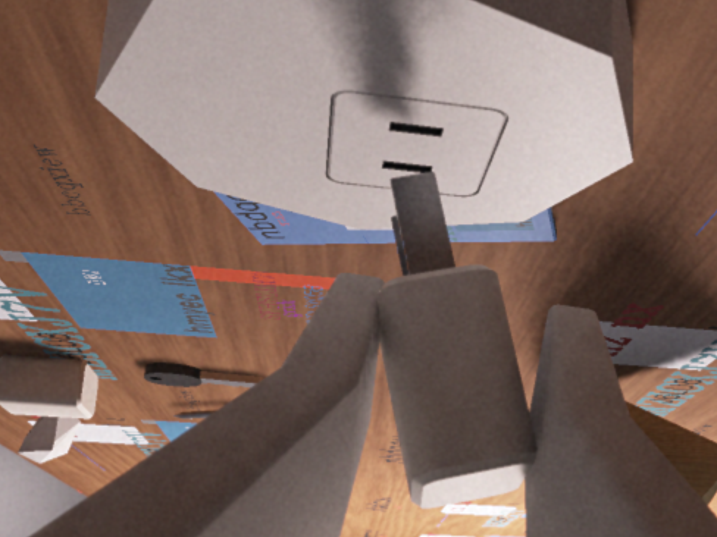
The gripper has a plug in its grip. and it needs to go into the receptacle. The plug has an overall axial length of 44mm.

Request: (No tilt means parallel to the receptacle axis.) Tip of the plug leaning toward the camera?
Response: No

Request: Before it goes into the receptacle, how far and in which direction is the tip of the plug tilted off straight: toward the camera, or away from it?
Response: 2° away from the camera

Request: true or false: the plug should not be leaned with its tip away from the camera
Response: true

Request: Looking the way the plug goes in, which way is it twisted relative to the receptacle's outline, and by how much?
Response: Counterclockwise, 5°

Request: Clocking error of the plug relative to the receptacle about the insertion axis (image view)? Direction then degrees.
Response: CCW 5 deg

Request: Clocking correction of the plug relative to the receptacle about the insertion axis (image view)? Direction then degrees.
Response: CW 5 deg

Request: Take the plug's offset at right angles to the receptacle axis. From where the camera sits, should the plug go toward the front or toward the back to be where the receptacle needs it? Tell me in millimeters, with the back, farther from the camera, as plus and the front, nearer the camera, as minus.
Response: +0.9 mm

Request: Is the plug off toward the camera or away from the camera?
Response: toward the camera

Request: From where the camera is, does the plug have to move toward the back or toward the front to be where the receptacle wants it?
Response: back

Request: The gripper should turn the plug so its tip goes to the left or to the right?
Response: So the tip goes to the right.
